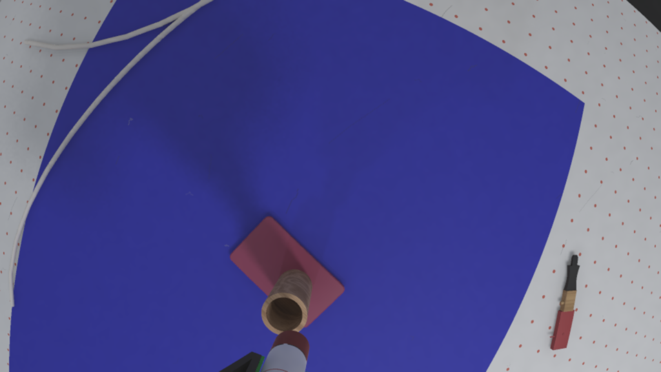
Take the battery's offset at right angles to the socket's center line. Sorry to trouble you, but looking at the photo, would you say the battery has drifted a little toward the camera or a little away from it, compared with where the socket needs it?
away
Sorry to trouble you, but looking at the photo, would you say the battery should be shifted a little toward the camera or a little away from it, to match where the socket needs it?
toward
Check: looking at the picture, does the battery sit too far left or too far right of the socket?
Too far right
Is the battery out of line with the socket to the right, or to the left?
right
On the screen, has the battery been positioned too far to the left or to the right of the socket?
It has been positioned too far to the right.
